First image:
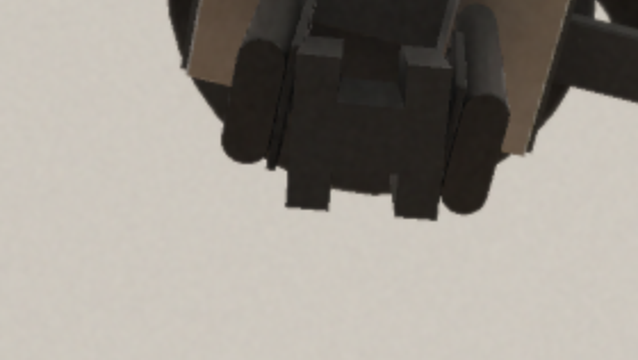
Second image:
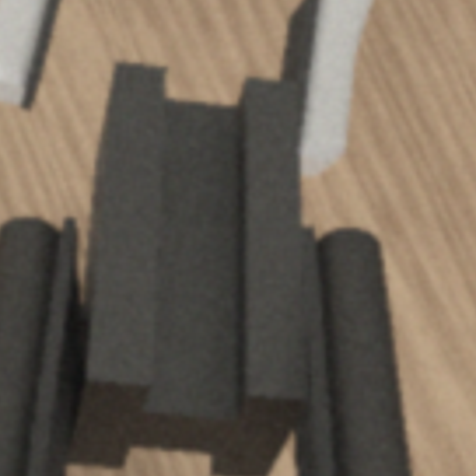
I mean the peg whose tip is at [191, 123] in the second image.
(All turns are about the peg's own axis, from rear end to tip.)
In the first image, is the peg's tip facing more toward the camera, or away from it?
toward
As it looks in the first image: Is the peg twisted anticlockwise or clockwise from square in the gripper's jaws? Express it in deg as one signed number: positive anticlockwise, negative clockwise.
8
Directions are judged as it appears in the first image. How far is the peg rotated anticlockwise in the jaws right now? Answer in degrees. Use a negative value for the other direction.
8
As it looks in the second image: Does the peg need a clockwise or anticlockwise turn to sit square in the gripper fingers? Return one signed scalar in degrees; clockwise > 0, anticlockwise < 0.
-8
